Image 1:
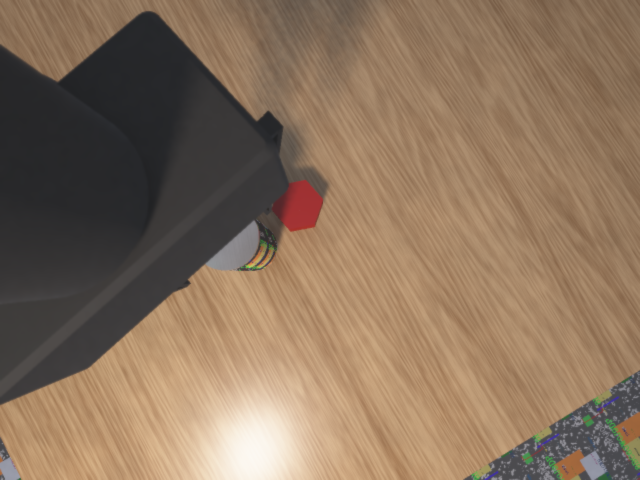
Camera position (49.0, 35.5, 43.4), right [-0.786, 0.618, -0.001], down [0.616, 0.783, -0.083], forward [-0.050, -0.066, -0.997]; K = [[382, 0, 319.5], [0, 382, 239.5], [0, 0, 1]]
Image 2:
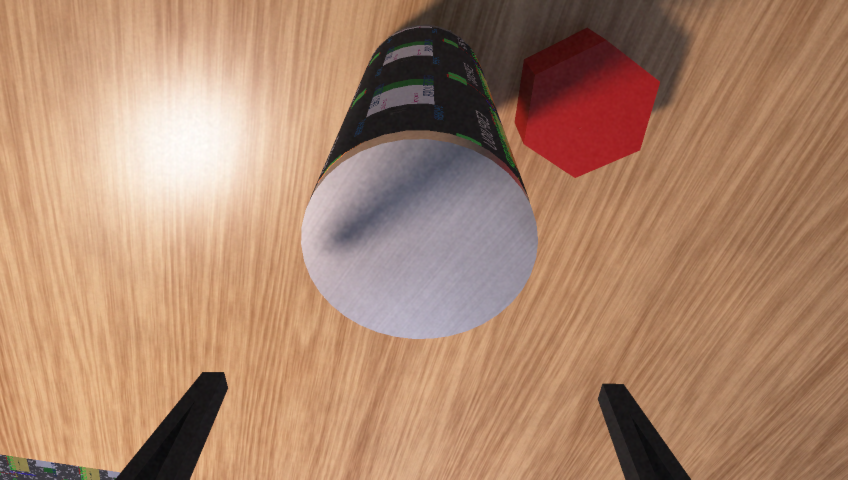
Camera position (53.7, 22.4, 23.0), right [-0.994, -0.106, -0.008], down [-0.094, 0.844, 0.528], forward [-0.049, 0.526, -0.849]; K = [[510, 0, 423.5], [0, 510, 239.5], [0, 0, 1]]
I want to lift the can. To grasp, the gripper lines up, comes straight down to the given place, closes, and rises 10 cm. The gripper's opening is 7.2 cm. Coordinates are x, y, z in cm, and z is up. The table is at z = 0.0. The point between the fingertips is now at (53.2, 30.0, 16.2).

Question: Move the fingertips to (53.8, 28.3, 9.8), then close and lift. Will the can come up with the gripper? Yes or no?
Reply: Yes

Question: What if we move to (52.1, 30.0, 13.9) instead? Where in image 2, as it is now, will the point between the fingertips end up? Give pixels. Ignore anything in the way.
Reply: (463, 315)

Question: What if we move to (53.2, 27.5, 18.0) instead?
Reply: (427, 363)

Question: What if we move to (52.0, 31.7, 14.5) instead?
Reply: (457, 387)

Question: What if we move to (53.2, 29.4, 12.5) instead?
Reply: (419, 257)
